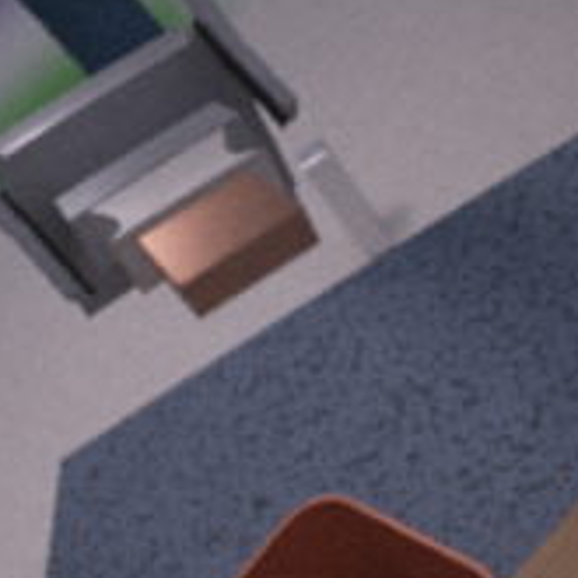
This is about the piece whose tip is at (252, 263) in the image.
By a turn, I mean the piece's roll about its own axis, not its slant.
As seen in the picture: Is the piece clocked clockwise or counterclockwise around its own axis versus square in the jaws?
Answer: clockwise

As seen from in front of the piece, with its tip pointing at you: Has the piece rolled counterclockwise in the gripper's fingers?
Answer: no
